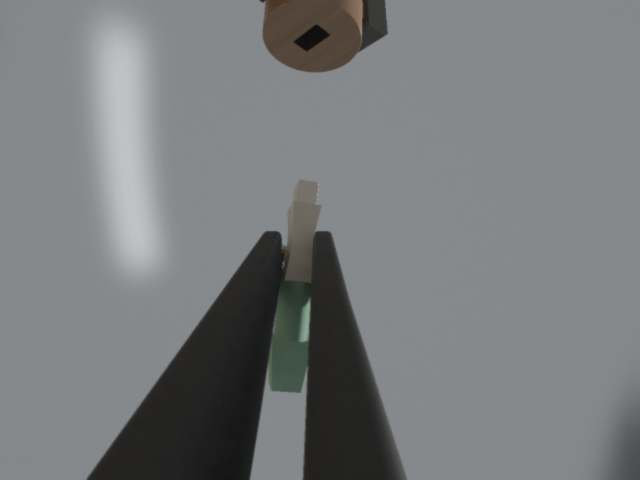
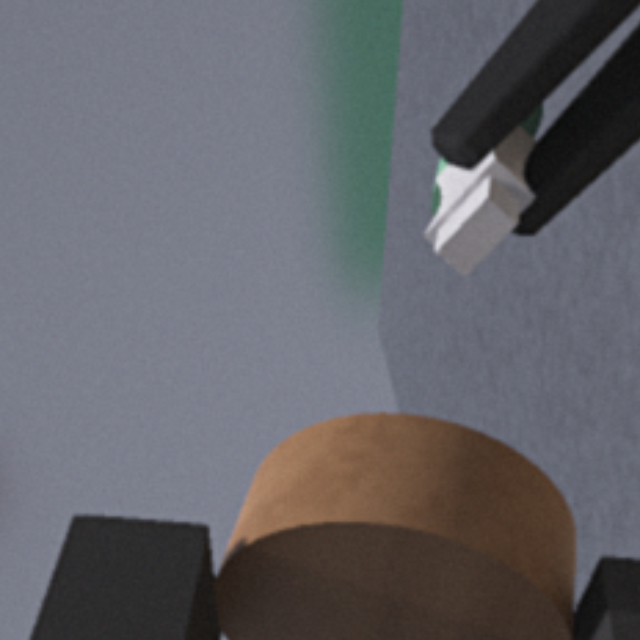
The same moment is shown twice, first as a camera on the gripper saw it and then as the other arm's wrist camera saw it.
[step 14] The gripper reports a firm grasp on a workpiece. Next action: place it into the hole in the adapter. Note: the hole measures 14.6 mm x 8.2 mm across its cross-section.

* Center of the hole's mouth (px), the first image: (311, 38)
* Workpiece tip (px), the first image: (306, 185)
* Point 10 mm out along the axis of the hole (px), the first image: (310, 59)
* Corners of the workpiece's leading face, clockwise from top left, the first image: (299, 179), (318, 182), (312, 191), (294, 188)
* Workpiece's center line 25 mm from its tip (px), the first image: (298, 251)
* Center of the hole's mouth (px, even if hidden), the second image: (418, 532)
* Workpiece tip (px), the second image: (475, 238)
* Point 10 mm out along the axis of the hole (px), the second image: (429, 476)
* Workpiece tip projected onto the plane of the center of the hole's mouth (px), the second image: (418, 522)
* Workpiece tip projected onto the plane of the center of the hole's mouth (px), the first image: (315, 36)
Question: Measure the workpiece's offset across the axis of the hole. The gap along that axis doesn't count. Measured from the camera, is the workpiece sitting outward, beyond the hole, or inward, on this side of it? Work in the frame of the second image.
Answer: Inward
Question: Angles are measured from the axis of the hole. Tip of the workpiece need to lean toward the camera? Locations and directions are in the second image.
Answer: No
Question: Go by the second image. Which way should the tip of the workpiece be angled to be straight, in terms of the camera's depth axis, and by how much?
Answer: Away from the camera, 6.5°
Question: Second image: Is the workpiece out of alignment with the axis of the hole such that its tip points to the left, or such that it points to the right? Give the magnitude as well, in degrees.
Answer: 2.1° right
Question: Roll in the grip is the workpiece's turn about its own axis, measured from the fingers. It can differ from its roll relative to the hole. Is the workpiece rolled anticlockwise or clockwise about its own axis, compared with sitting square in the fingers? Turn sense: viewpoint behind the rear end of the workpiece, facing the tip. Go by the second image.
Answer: Clockwise
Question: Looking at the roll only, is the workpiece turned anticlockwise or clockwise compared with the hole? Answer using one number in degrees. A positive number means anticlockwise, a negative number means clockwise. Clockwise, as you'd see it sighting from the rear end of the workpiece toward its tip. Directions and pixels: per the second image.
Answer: 32.8
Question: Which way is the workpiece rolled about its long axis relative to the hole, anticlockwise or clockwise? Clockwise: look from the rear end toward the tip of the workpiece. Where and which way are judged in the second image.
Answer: Anticlockwise
